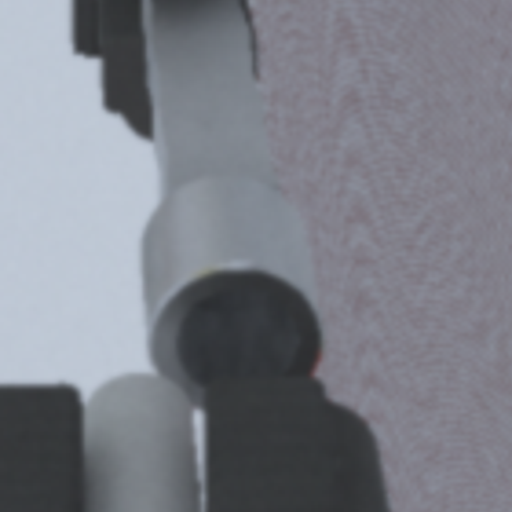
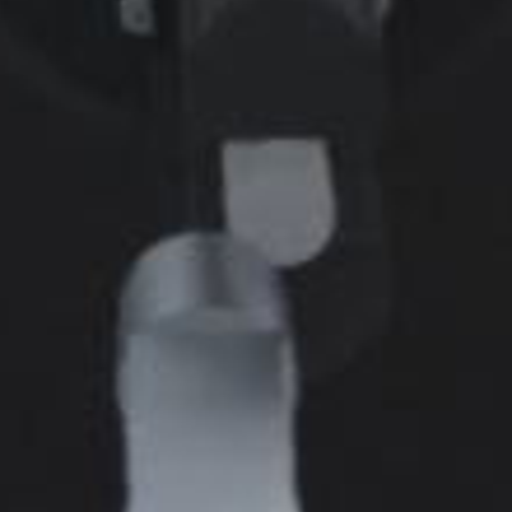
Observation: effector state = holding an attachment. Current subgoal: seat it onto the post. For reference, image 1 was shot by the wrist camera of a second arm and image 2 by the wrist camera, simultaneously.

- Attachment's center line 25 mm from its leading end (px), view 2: [210, 478]
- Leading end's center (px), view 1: [236, 343]
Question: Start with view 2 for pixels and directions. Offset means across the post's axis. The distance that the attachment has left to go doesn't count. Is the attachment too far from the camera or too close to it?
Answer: Too far from the camera, by 6.5 mm.
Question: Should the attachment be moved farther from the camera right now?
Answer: No
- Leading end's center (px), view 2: [204, 307]
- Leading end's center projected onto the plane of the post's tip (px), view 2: [204, 306]
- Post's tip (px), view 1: [137, 420]
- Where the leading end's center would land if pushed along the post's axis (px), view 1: [236, 344]
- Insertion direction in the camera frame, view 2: [-0.03, -0.31, 0.95]
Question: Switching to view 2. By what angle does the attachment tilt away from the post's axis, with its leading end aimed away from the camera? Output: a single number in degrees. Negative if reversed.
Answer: 0
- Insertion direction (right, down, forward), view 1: [0.05, 0.35, -0.94]
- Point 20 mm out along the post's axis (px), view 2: [293, 341]
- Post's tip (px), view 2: [280, 217]
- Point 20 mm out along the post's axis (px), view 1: [129, 270]
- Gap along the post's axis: 0.1 mm
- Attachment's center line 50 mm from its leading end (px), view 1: [193, 36]
